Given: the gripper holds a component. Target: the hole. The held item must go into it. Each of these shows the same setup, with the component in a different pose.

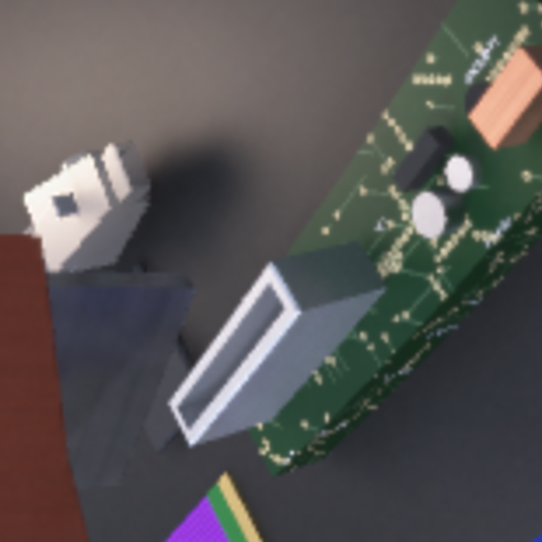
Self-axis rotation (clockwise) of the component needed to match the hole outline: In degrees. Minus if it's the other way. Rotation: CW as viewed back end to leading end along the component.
22
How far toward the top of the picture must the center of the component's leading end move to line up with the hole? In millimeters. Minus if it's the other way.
0
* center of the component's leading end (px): (151, 384)
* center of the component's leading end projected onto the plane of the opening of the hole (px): (227, 363)

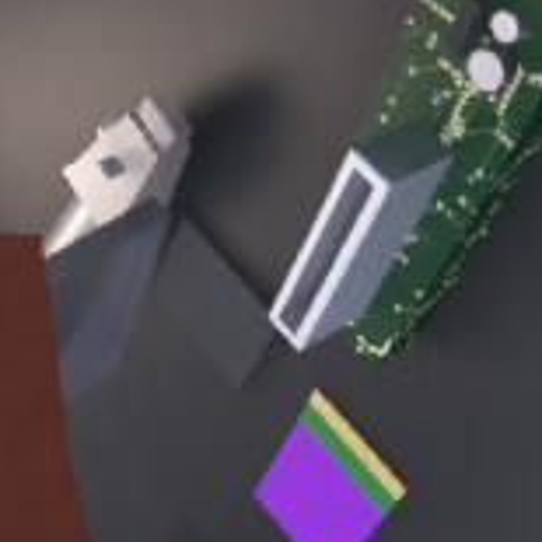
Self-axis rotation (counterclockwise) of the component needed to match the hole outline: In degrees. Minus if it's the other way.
0
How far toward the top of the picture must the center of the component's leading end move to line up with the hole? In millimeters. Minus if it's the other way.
-8
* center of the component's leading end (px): (134, 288)
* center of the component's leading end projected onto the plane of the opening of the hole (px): (282, 219)

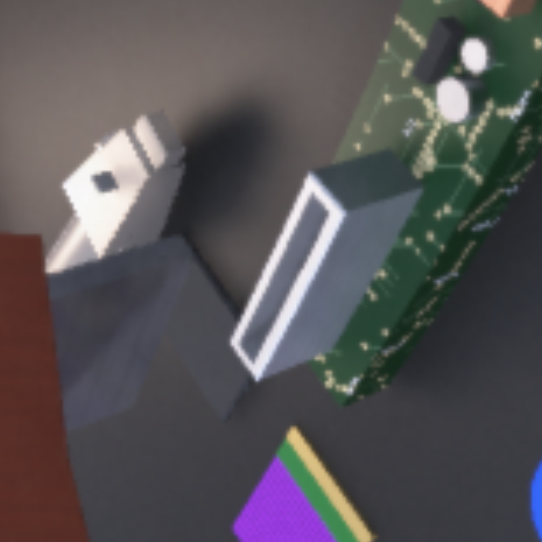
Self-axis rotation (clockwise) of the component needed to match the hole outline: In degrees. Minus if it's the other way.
0
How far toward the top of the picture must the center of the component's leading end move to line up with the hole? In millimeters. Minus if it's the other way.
0
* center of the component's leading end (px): (156, 327)
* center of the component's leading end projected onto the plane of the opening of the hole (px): (281, 284)
